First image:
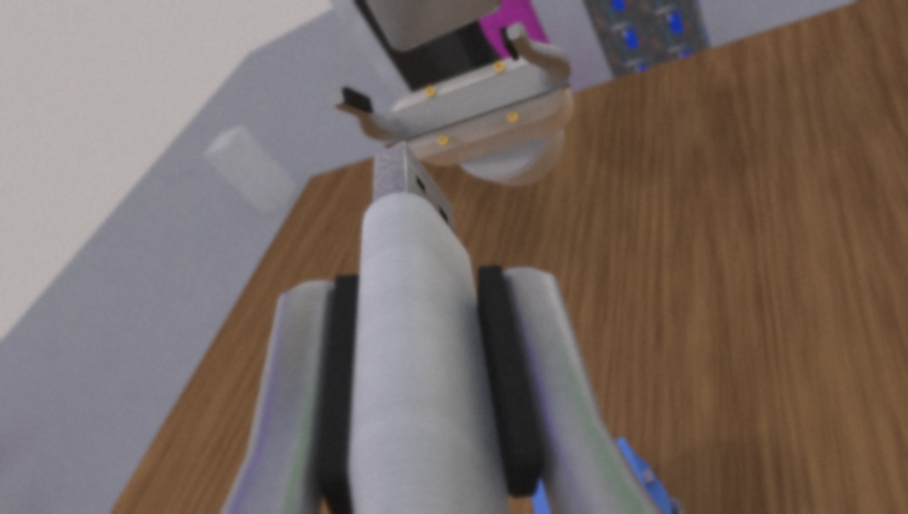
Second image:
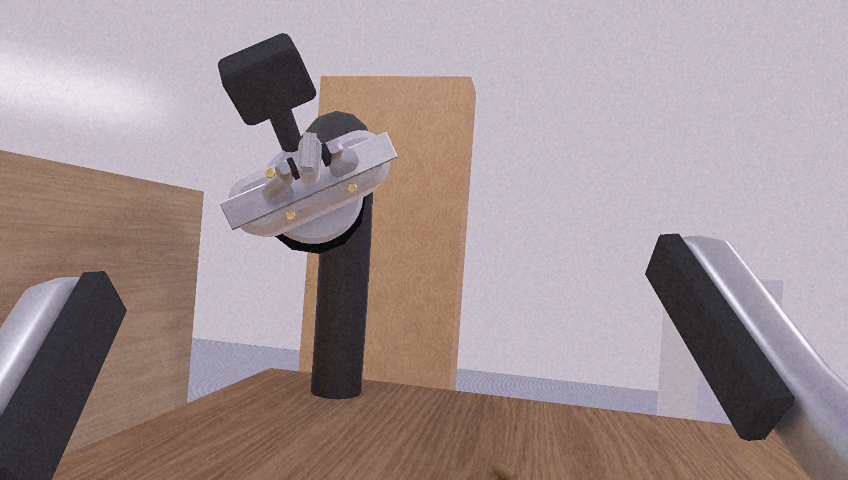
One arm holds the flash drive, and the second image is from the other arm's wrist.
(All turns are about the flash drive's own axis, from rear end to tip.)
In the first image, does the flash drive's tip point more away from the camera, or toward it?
Away
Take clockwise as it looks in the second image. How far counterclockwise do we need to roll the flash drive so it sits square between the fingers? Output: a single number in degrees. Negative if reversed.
29
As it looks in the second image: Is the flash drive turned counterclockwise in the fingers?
No
